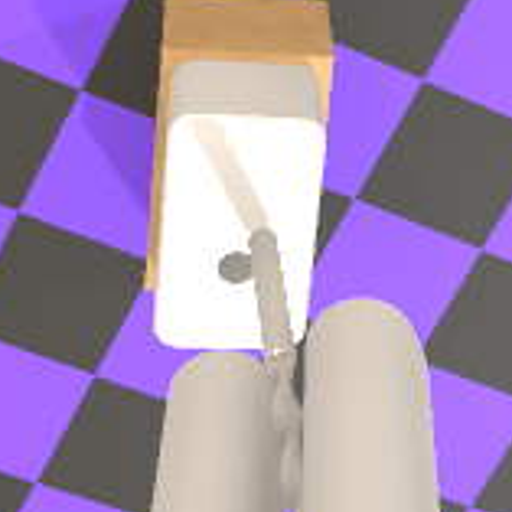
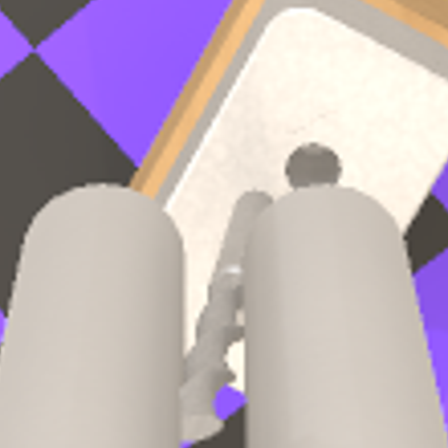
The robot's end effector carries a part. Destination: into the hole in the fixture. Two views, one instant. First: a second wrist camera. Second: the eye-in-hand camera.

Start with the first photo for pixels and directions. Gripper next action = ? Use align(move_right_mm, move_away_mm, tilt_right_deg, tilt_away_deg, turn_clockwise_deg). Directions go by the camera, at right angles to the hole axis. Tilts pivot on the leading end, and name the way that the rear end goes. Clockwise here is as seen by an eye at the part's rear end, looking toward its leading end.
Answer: align(-3.3, 4.9, -4, -2, 0)
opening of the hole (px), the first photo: (236, 267)
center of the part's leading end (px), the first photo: (262, 238)
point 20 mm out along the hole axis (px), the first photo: (237, 369)
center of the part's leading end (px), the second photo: (255, 209)
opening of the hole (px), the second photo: (313, 169)
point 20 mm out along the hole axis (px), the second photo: (313, 246)
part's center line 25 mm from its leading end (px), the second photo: (230, 296)
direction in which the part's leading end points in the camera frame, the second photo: [0.09, -0.22, 0.97]
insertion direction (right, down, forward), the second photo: [0.04, -0.27, 0.96]
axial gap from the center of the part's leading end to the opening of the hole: 1.3 mm
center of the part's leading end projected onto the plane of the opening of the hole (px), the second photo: (255, 205)
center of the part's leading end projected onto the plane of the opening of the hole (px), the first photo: (262, 233)
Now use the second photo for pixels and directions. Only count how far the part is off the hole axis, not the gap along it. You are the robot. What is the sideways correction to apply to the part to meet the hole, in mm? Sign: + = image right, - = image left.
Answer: +4.8 mm
